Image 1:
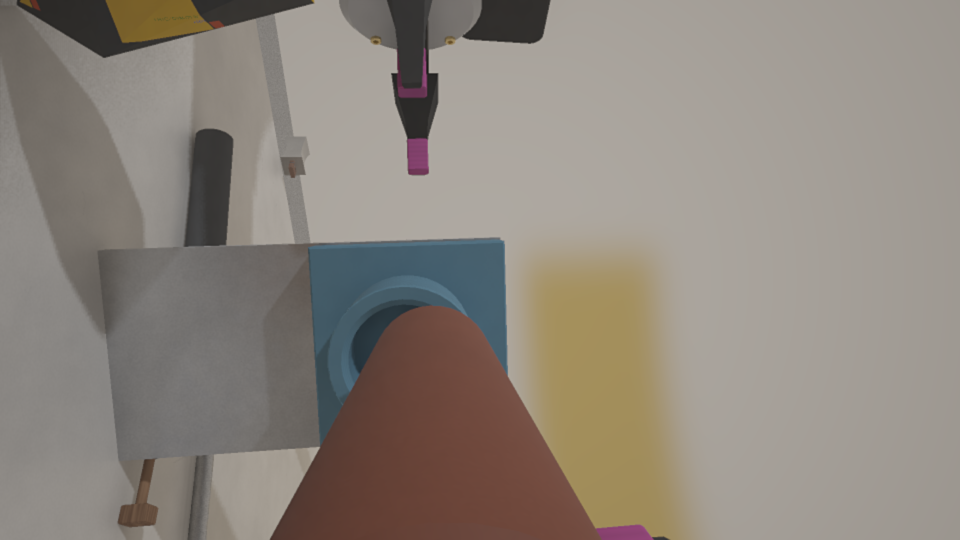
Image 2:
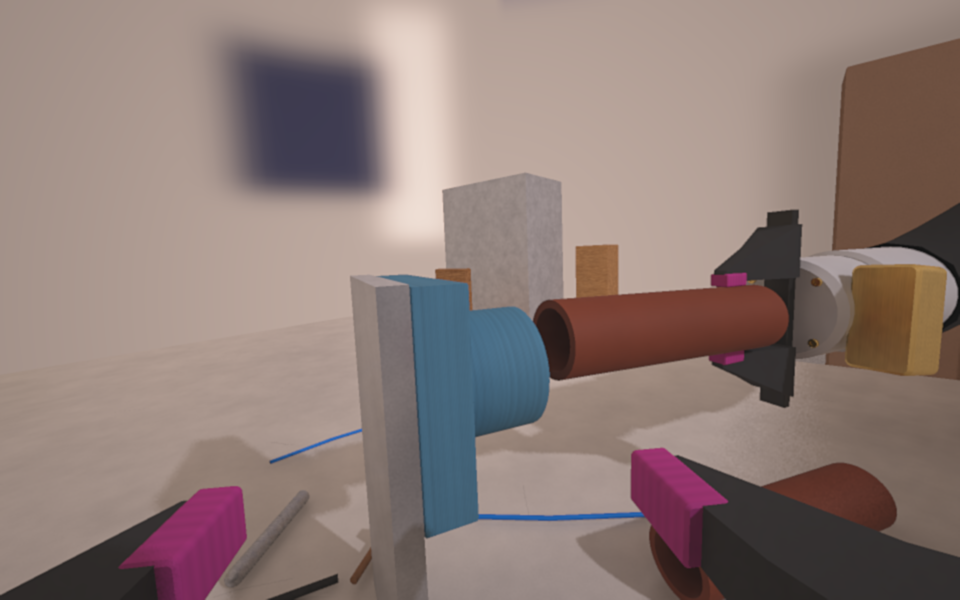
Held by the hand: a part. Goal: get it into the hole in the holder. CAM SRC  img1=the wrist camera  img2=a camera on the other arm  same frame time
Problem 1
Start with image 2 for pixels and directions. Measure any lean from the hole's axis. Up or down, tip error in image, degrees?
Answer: Up 2°
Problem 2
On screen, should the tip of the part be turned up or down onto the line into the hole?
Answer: down
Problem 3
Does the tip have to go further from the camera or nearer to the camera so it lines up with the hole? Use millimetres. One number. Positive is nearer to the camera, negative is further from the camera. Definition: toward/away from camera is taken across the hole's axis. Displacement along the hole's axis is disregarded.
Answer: -4.9
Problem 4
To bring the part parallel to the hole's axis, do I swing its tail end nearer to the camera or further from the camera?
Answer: Further
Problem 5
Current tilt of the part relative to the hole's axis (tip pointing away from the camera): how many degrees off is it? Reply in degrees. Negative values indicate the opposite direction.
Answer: 2
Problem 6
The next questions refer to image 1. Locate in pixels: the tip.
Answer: [432, 364]
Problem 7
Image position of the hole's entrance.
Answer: [404, 361]
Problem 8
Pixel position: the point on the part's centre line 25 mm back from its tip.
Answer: [433, 385]
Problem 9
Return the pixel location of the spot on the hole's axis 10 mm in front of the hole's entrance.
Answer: [404, 369]
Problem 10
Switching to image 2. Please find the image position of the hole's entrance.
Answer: [517, 363]
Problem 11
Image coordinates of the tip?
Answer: [551, 339]
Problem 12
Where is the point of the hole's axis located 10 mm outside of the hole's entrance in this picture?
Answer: [537, 360]
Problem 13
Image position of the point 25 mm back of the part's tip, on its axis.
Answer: [599, 334]
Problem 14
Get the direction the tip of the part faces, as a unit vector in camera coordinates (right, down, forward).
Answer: [-0.93, 0.06, -0.36]
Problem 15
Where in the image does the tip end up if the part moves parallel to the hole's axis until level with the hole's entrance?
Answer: [519, 344]
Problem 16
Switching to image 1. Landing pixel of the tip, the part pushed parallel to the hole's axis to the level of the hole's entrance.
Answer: [431, 352]
